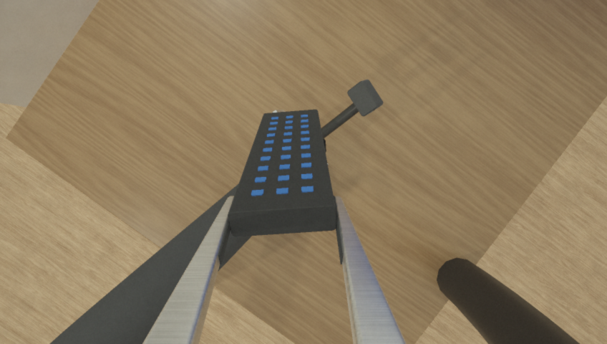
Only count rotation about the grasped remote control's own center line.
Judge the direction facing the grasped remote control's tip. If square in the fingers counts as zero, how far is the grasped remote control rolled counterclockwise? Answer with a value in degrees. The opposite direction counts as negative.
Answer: -4.6
